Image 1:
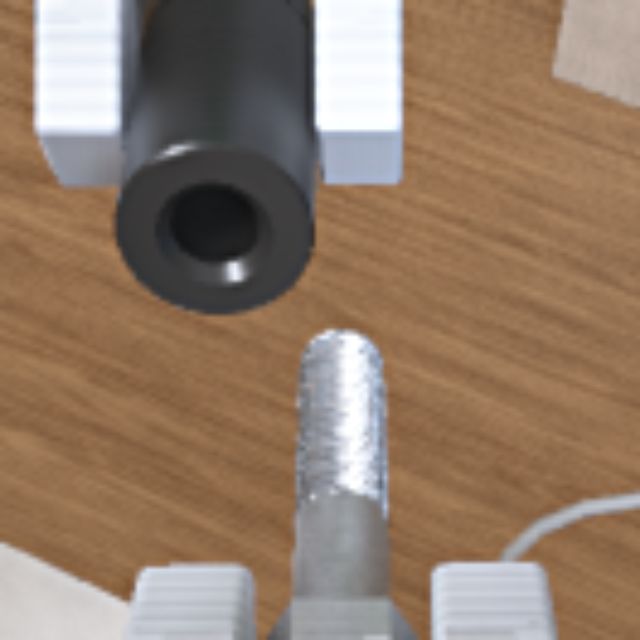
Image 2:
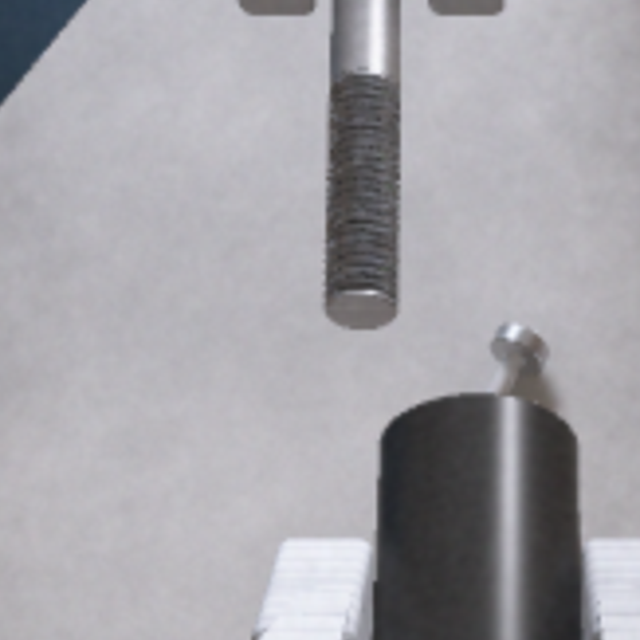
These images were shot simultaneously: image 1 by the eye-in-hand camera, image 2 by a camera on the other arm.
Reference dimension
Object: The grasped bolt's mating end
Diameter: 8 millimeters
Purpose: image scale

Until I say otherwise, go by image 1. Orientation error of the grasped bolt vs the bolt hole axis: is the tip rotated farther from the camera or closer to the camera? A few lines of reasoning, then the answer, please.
If it were straight, the grasped bolt would be seen about 36° from end-on
It's seen about 29° from end-on
Its tail end leans 36 - 29 = 7° closer to the camera, so its tip points farther from the camera
So: Farther
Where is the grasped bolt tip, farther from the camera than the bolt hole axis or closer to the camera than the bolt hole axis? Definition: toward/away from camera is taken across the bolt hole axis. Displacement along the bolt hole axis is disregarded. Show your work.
Image 1: tip at x=341, y=365, bolt hole at x=214, y=234
Image 2: tip at x=361, y=313, bolt hole at x=478, y=446
Let g be the gap along the axis, d the offset away from image 1's camera, and s the offset to the right in image 1
s ≈ 12.7 mm
In image 1 it looks 10.6 mm out along the axis: 0.54 g + 0.84 d - 0.05 s = 10.6
In image 2 it looks 13.7 mm out along the axis: 0.85 g - 0.52 d - 0.06 s = 13.7
Solving: g = 18.1 mm, d = 1.7 mm
So: Farther
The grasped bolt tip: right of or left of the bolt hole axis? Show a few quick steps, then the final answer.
Tip at x=341, y=365, bolt hole at x=214, y=234
Gap along the axis ≈ 18.0 mm
Pushed straight in, it lands at x=342, y=257
Its miss has a component of 129.2 px right
Scale that way ≈ 10.19 px/mm
Offset = 129.2 / 10.19 = 12.7 mm
So: Right
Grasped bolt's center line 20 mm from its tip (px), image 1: x=341, y=482
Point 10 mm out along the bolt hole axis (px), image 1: x=209, y=292
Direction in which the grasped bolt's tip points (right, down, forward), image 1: [-0.02, -0.63, 0.78]
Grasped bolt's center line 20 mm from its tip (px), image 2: x=364, y=148
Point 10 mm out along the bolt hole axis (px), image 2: x=479, y=361
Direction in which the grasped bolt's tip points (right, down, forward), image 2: [0.01, 0.95, -0.31]
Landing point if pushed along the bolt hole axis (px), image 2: x=354, y=460
